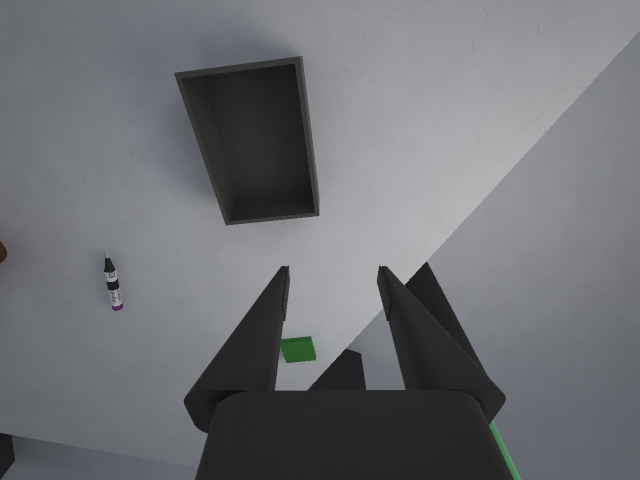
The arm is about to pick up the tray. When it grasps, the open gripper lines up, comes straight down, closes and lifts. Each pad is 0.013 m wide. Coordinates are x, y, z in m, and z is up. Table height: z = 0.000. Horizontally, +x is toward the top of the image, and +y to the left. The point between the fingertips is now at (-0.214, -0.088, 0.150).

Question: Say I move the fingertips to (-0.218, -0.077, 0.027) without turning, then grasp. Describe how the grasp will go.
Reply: It's held firmly, and lifts cleanly.
